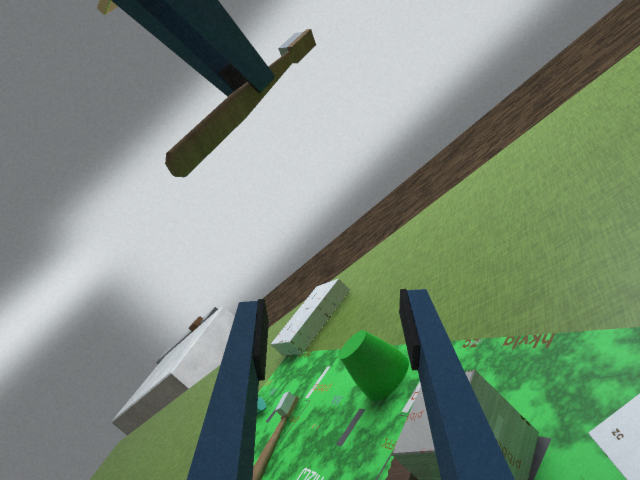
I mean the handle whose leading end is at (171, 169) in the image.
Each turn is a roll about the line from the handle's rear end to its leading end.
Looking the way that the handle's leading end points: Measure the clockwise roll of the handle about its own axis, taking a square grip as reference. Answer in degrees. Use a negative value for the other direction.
-30
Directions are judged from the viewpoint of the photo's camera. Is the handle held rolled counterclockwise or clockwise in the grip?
clockwise
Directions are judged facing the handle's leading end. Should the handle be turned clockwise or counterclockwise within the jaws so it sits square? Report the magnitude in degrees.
counterclockwise, 30 degrees
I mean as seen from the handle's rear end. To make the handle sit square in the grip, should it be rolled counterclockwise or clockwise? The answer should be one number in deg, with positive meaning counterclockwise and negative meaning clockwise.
-30
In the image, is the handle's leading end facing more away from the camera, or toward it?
toward
